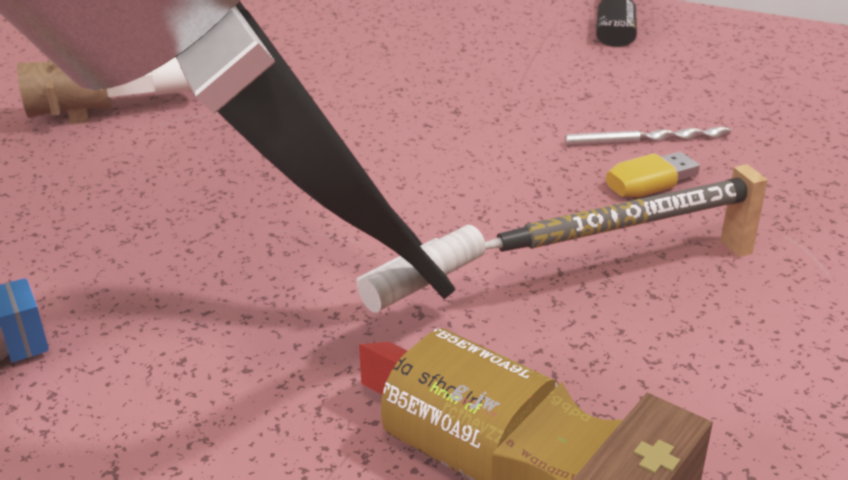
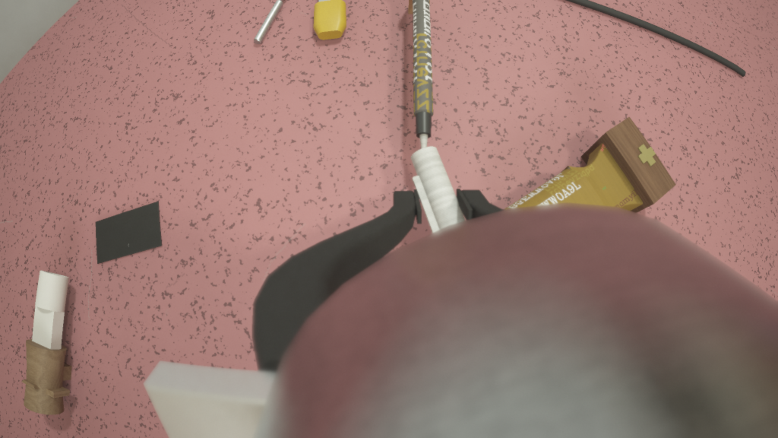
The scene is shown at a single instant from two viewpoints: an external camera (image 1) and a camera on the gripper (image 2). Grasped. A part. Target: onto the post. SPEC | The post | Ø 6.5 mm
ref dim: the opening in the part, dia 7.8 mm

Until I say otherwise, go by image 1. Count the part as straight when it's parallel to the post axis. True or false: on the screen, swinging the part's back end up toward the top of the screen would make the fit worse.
False
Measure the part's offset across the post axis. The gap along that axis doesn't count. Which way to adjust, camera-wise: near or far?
Far.
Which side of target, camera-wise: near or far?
Near.
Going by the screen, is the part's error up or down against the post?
The error is up on the screen.
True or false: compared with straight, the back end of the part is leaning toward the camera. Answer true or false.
true
